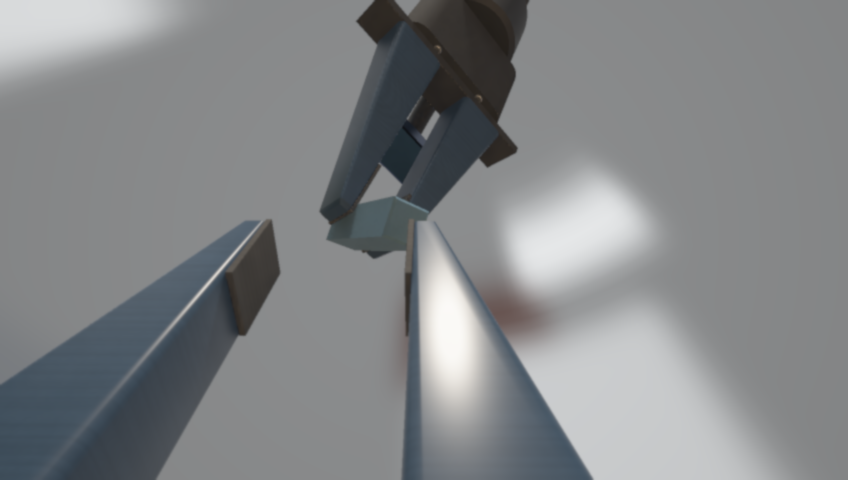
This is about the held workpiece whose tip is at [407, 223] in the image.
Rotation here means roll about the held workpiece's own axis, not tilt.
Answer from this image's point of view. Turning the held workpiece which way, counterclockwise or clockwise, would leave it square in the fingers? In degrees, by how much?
19.0 degrees clockwise
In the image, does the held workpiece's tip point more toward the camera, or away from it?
Toward
